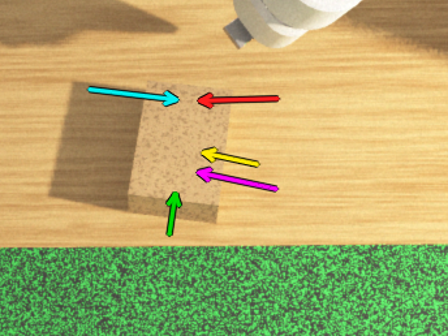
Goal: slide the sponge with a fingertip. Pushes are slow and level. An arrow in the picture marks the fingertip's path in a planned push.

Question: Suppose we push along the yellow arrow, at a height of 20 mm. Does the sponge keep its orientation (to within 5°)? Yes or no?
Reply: Yes
